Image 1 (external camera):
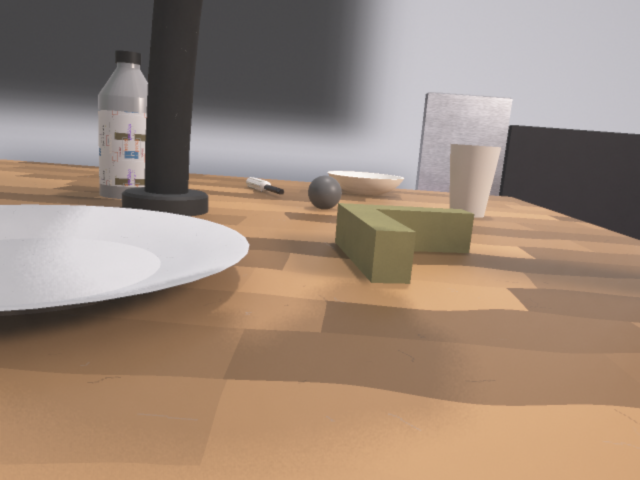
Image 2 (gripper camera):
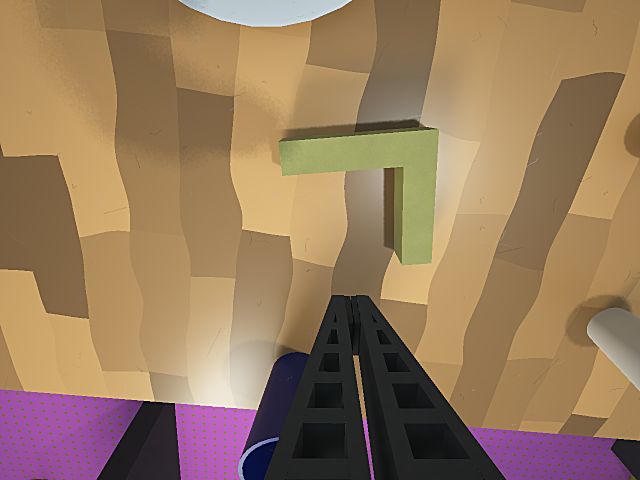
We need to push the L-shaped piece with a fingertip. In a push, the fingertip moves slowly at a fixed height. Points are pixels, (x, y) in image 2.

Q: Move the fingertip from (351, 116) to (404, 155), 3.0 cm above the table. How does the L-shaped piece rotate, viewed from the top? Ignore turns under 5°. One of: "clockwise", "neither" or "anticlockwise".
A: clockwise
